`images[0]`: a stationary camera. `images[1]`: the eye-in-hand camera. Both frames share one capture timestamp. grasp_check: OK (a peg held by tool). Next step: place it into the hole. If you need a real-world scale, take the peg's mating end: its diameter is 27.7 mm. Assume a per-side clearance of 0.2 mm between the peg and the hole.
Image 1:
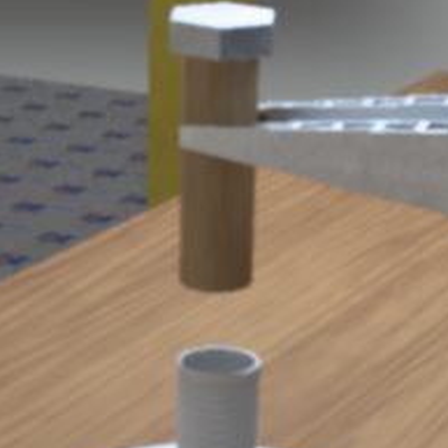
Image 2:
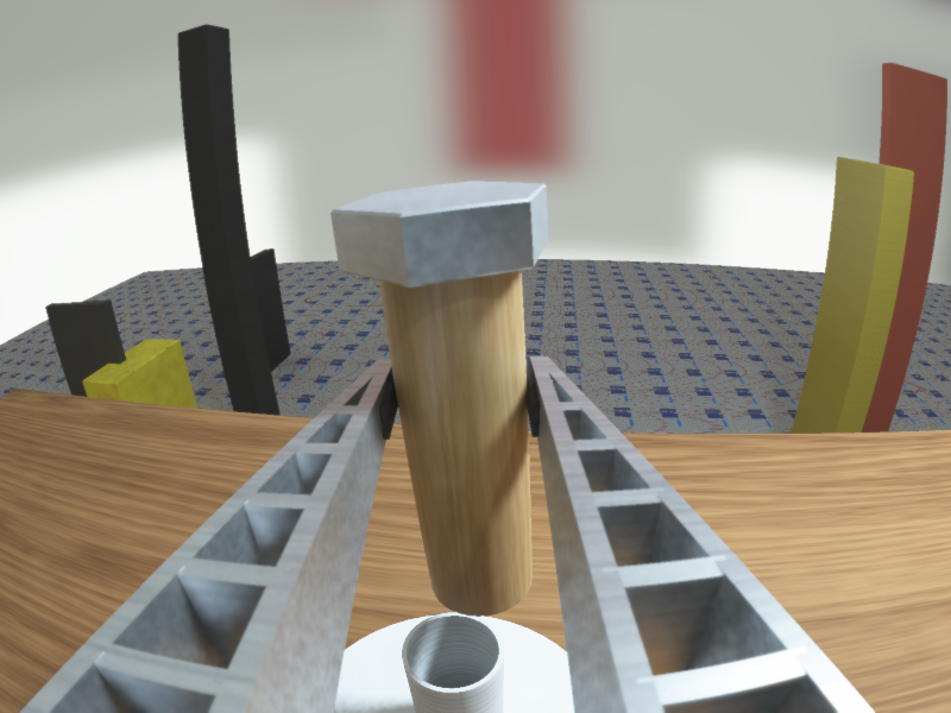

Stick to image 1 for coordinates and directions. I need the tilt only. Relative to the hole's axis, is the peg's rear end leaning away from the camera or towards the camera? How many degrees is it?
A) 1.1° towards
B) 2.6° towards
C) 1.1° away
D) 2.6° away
B
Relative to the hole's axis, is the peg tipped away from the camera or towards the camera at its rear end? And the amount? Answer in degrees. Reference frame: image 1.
Towards, 2.6°
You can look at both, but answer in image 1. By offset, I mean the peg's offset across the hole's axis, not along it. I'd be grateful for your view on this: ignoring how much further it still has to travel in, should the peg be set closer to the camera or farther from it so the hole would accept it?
closer
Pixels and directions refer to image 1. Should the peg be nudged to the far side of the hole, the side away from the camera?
No
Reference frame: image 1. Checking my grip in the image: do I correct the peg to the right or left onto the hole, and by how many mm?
Right, 2.0 mm
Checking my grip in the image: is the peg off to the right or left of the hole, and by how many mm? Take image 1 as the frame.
Left, 2.0 mm
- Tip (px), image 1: (215, 280)
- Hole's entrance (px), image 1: (218, 360)
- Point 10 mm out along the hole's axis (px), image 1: (219, 335)
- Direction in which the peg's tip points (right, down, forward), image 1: [-0.02, 0.92, 0.39]
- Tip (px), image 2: (481, 577)
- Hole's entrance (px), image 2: (452, 650)
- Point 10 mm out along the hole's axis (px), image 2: (450, 631)
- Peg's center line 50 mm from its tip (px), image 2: (465, 425)
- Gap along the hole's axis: 28.3 mm
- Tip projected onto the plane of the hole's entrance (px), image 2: (484, 636)
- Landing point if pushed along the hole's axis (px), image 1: (213, 351)
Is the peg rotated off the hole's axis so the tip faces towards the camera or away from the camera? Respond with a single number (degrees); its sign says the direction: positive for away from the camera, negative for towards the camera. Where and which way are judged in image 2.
0.5
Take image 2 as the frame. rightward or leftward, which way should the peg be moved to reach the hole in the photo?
leftward
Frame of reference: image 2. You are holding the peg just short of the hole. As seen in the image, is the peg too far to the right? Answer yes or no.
Yes
